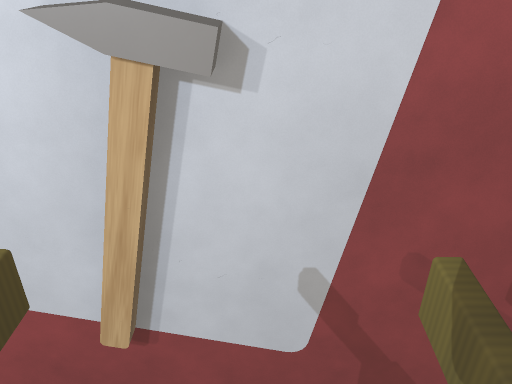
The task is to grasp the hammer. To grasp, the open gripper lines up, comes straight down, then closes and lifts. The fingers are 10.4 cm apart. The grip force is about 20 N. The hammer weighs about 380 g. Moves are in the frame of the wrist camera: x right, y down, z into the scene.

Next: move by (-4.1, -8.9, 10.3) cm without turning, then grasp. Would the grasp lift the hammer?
No.

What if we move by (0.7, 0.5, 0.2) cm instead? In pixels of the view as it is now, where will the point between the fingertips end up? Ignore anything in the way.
(249, 301)

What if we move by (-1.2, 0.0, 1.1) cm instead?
(183, 275)

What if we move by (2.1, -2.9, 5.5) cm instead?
(287, 177)

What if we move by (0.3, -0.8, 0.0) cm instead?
(233, 250)
